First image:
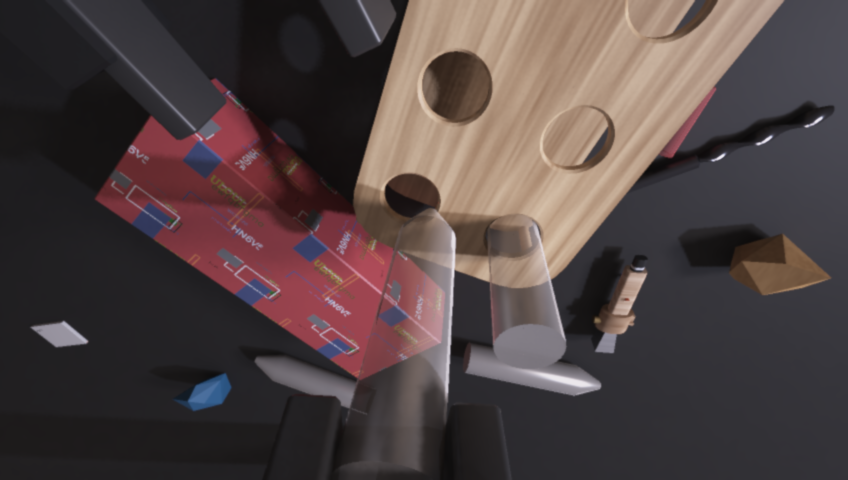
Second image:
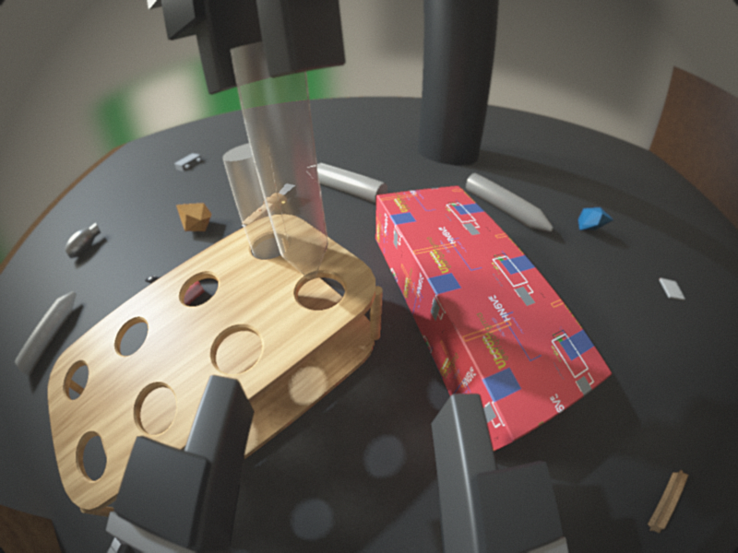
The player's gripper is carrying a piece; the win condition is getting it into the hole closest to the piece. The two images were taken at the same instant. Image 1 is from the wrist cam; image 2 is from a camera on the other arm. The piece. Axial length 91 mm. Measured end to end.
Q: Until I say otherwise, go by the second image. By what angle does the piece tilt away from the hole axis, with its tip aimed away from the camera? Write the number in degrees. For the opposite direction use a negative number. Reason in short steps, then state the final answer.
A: Tip at (311, 275)
50 mm back along its center line: (287, 170)
If it were straight, that would be at (291, 167)
The difference has a component of 1.4 px closer to the camera
At about 1.21 px/mm, that's 1.4 / 1.21 = 1.2 mm
Its back end leans asin(1.2 / 50) = 1° that way, so its tip points farther from the camera
=> 1

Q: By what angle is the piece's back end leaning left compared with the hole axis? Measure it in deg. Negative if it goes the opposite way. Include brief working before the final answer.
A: Tip at (311, 275)
50 mm back along its center line: (287, 170)
If it were straight, that would be at (291, 167)
The difference has a component of 3.9 px left
At about 3.11 px/mm, that's 3.9 / 3.11 = 1.3 mm
Its back end leans asin(1.3 / 50) = 1° that way, so its tip points right
=> 1

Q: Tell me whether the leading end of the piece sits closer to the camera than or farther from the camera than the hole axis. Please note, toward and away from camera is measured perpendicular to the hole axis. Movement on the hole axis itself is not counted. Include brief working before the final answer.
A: The second image: tip at (311, 275), hole at (320, 289)
The first image: tip at (430, 213), hole at (410, 200)
Let g be the gap along the axis, d the offset away from the second image's camera, and s the offset to the right in the second image
s ≈ -2.5 mm
In the second image it looks 6.8 mm out along the axis: 0.67 g + 0.75 d + 0.01 s = 6.8
In the first image it looks 8.7 mm across the axis (right is positive): 0.81 d - 0.58 s = 8.7
Solving: g = 0.2 mm, d = 9.0 mm
=> Farther
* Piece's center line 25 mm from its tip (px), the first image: (424, 254)
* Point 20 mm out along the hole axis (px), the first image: (401, 232)
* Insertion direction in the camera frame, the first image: [0.09, -0.59, 0.80]
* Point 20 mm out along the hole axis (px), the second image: (313, 253)
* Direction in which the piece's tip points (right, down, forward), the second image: [0.02, 0.66, 0.75]
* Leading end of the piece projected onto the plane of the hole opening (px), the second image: (311, 275)
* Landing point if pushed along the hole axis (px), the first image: (431, 213)

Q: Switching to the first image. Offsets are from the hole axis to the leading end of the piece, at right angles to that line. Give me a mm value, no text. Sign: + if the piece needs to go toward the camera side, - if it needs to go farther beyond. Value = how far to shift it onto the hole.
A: 3.7

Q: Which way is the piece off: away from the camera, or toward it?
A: away

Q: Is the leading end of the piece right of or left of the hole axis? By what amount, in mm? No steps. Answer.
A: 8.5 mm right

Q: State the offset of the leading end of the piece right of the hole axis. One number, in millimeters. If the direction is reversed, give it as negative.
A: 8.5
